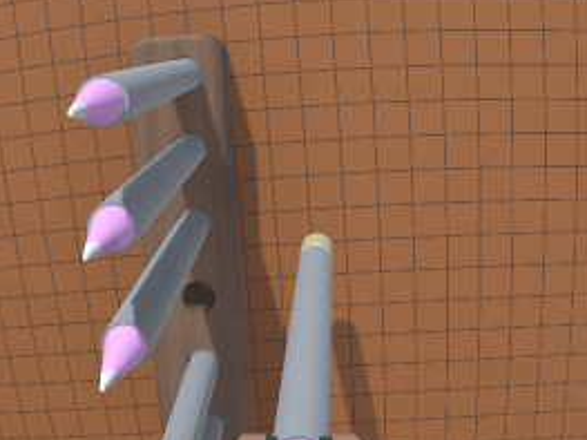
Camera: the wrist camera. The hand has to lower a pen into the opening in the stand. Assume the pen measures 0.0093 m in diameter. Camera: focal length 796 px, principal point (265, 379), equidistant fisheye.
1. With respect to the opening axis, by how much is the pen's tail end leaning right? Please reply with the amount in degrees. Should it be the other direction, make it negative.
-2

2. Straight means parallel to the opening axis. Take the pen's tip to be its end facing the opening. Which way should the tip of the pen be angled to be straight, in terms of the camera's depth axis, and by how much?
Away from the camera, 2°

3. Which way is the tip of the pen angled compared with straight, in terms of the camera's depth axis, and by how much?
Toward the camera, 2°

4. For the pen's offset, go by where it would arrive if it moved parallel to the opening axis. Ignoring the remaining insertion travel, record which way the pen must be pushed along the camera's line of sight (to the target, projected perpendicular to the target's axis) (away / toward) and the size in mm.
Away, 22.4 mm

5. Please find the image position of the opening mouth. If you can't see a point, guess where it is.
(198, 297)

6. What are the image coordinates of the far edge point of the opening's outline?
(195, 313)

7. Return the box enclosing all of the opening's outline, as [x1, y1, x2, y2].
[181, 280, 215, 313]

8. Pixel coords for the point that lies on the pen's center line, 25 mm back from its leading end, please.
(314, 275)

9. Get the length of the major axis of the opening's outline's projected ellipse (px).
35

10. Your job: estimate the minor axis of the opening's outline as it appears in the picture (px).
32

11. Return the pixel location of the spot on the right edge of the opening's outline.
(215, 300)

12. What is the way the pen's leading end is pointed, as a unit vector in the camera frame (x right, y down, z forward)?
[0.08, -0.44, 0.89]

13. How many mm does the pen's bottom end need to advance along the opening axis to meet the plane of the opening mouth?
0.3 mm

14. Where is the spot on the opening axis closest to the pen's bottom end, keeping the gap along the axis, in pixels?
(198, 297)

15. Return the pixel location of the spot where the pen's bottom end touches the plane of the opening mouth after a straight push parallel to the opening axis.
(317, 247)
